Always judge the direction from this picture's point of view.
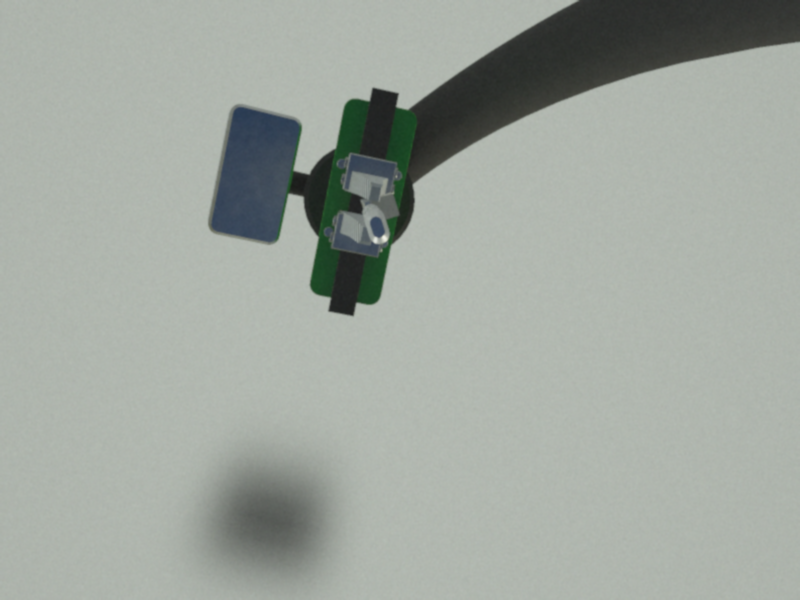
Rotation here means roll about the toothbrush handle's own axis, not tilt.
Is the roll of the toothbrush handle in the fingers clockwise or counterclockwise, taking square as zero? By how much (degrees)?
counterclockwise, 29°
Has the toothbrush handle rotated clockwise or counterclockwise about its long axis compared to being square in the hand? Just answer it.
counterclockwise
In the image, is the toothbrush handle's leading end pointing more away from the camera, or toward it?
toward
